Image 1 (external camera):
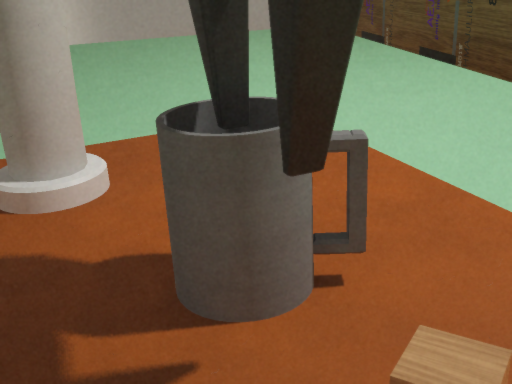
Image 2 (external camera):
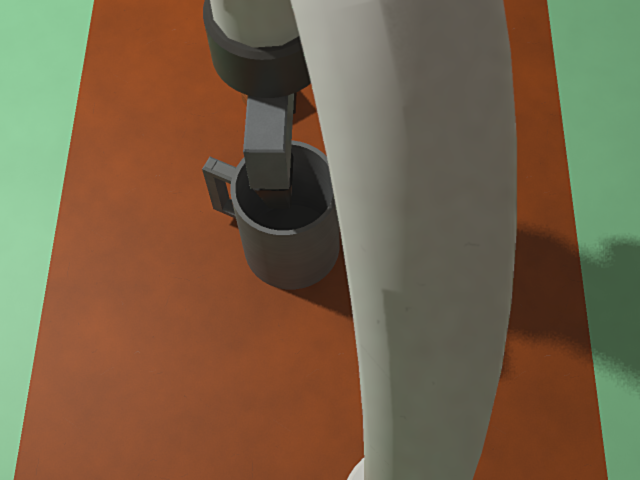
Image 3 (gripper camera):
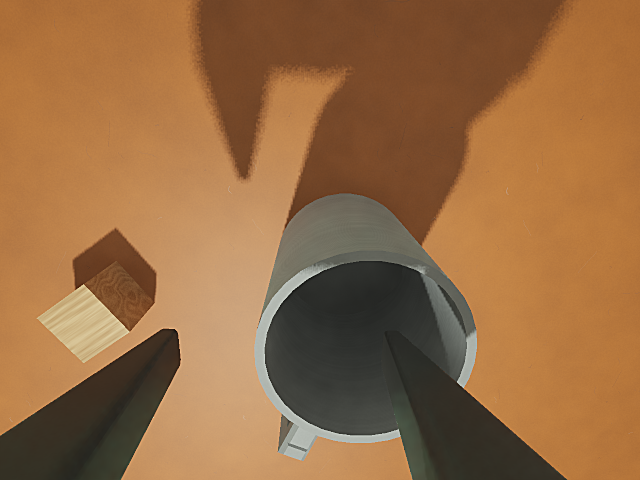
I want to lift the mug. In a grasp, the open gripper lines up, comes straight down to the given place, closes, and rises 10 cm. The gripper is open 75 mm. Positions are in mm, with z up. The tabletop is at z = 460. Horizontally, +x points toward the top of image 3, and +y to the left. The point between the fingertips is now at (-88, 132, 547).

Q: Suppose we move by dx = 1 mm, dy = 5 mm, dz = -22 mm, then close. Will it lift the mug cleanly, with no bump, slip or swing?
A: Yes

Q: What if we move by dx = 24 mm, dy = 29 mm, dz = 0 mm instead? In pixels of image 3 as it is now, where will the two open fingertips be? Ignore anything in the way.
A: (88, 286) and (304, 289)

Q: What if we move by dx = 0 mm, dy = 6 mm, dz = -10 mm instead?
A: (173, 331) and (363, 333)

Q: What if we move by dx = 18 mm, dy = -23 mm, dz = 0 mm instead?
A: (238, 301) and (447, 304)

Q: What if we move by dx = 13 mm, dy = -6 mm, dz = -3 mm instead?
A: (194, 311) and (398, 313)
